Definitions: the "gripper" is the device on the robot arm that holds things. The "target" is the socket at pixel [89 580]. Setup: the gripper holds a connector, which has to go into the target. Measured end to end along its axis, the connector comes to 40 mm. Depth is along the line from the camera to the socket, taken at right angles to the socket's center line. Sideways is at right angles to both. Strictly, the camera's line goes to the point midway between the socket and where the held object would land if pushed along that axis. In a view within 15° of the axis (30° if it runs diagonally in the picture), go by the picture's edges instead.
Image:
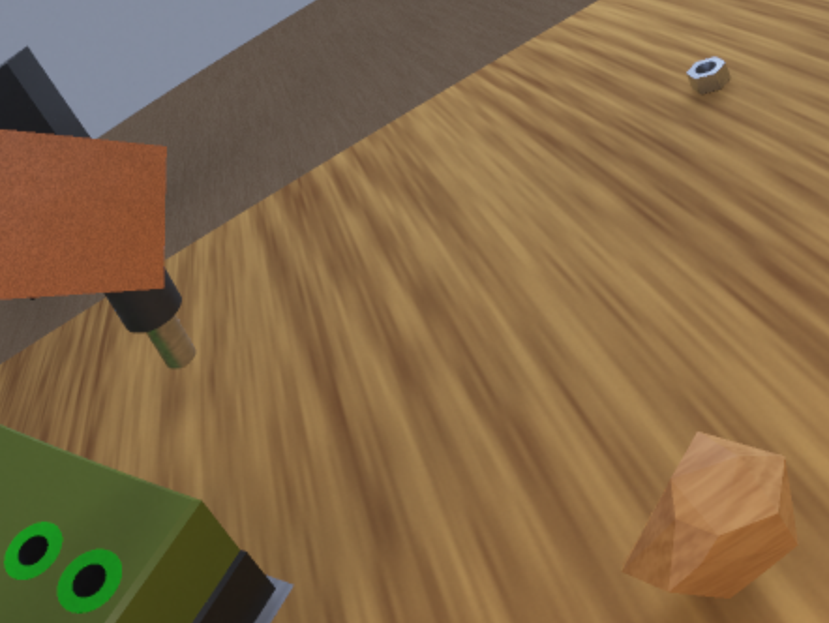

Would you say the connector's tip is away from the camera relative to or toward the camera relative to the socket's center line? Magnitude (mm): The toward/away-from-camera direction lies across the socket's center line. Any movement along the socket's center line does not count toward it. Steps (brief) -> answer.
Tip at [182, 360], socket at [89, 580]
Gap along the axis ≈ 11.0 mm
Pushed straight in, it lands at [211, 405]
Its miss has a component of 63.7 px away from the camera
Scale that way ≈ 4.11 px/mm
Offset = 63.7 / 4.11 = 15.5 mm
Answer: 15.5 mm away
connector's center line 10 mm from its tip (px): [155, 315]
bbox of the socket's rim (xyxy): [72, 563, 106, 597]
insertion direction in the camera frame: [0.32, 0.78, 0.53]
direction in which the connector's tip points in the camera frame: [0.31, 0.78, 0.54]
